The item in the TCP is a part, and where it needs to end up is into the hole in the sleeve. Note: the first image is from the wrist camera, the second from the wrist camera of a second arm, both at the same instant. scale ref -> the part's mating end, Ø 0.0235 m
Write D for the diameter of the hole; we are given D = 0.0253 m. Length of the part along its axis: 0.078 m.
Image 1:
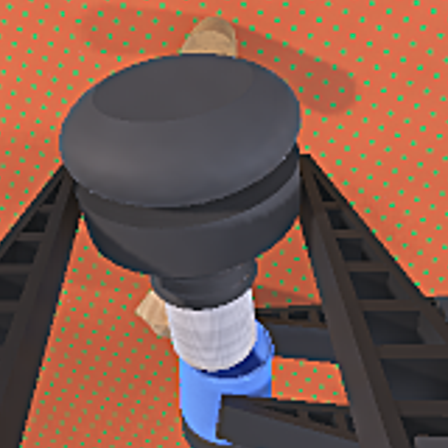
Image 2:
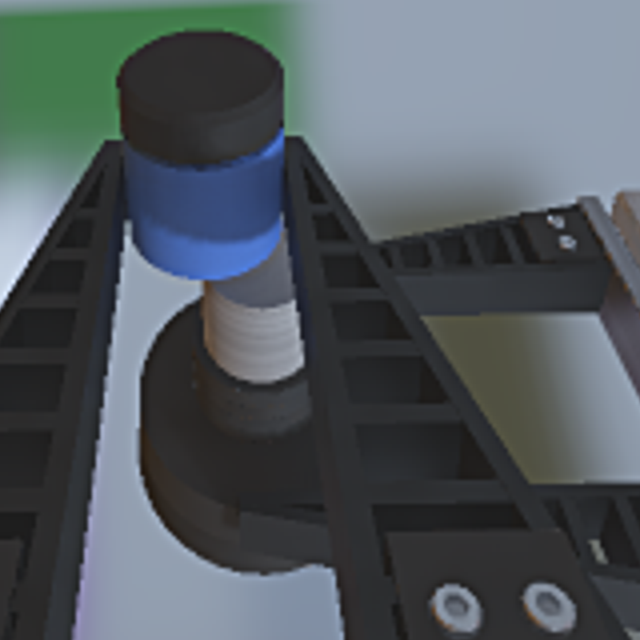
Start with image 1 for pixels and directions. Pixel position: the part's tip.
(214,337)
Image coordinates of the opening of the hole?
(225,343)
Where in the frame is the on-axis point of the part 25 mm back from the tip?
(202,264)
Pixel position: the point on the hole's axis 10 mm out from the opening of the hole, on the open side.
(225,316)
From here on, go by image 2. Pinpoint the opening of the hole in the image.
(205,224)
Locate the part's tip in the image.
(260,259)
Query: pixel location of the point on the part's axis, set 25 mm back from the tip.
(259,334)
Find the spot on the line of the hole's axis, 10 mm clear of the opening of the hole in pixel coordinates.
(207,263)
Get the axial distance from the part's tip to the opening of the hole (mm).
13
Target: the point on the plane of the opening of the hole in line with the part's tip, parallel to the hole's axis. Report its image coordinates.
(260,209)
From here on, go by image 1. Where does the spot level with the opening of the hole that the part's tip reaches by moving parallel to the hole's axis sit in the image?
(215,371)
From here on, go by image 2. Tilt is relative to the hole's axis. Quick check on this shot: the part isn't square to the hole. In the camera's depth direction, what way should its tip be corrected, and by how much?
Away from the camera, 7°
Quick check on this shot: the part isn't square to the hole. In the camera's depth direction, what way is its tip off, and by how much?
Toward the camera, 7°
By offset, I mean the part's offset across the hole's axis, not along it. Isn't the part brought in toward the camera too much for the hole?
No
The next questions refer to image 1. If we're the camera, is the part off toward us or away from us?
toward us
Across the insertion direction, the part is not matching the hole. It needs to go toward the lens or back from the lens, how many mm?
Back from the lens, 10 mm.
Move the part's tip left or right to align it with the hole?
right
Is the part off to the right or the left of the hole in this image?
The left
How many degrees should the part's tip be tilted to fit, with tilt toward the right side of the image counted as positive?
-7°
